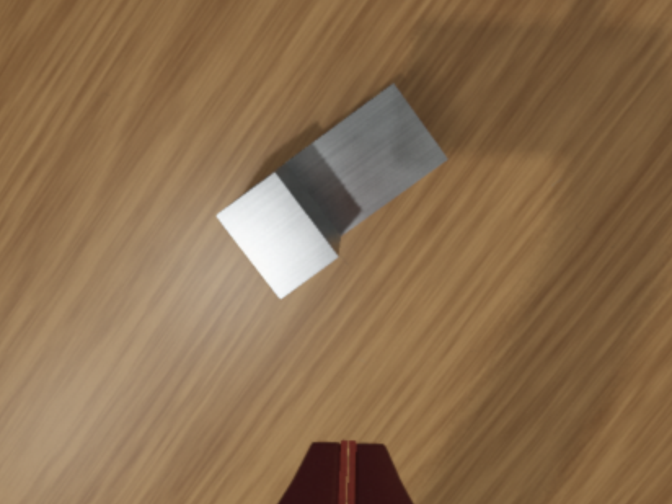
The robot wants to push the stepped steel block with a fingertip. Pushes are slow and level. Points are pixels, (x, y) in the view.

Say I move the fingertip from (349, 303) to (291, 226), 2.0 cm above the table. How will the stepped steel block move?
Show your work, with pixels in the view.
In the view, it goes mostly up.
The center of mass is at (317, 198).
The push's line passes left of the center of mass.
Pushing up, left of the center of mass, turns it clockwise.
Answer: It slides, and turns clockwise by about 20° (seen from above).
